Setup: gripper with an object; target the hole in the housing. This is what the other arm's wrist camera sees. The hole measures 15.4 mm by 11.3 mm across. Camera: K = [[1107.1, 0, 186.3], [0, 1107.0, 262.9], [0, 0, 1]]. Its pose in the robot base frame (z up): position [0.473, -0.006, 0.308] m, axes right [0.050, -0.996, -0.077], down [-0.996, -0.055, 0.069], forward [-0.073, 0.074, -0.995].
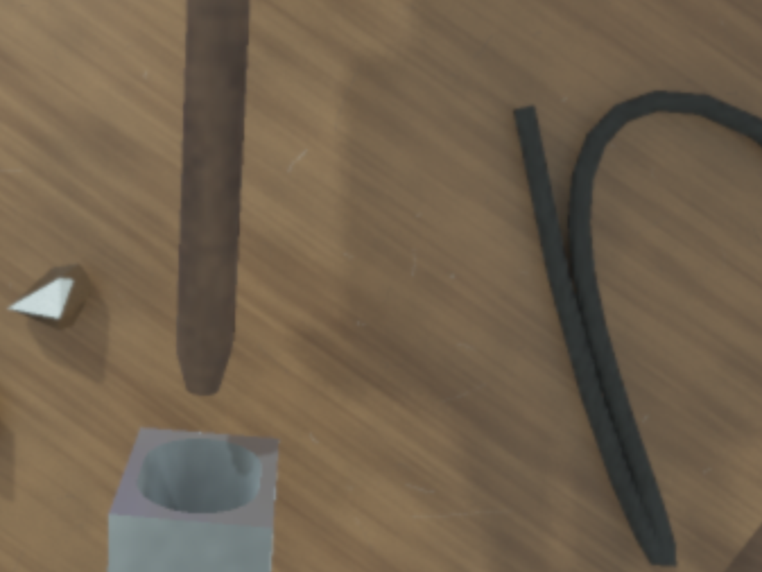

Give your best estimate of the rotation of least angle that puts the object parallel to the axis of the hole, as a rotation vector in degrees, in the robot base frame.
[0, 0, 0]
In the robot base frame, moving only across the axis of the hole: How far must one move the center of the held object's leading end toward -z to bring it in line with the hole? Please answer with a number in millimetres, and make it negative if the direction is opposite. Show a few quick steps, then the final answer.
Move to the right ≈ 0.0 mm, along [0.01, -1.00, -0.05]
Move away from the viewer ≈ 0.0 mm, along [0.20, 0.06, -0.98]
z: 0.0 × -0.05 + 0.0 × -0.98 = 0.0 mm
Answer: 0.0
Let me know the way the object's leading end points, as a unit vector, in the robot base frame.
[-0.98, 0.00, -0.20]
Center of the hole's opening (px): [200, 473]
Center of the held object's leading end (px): [203, 384]
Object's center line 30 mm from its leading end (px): [217, 53]
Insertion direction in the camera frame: [-0.03, 0.96, 0.27]
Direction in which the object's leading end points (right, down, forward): [-0.03, 0.96, 0.27]
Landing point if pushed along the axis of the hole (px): [200, 473]
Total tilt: 0°
